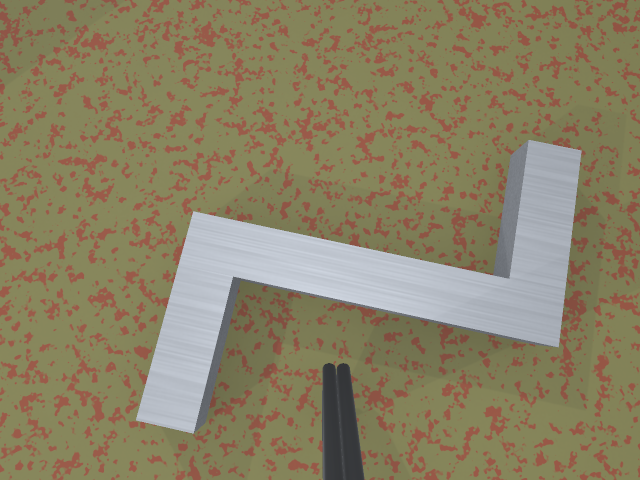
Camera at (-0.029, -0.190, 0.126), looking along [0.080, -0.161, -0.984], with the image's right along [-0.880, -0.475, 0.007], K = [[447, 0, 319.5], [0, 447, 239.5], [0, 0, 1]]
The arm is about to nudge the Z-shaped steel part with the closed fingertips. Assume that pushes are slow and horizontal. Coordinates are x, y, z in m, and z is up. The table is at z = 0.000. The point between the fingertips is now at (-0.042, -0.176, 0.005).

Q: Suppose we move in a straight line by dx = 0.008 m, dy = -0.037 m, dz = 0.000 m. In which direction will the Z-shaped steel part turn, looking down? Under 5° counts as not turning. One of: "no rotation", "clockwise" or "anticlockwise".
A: no rotation
